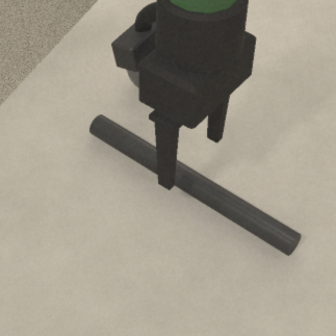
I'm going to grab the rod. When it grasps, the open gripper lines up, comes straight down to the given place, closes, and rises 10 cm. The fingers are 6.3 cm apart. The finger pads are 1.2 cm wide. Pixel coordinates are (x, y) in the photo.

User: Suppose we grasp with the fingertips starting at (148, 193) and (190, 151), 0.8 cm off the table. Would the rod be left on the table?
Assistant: No.
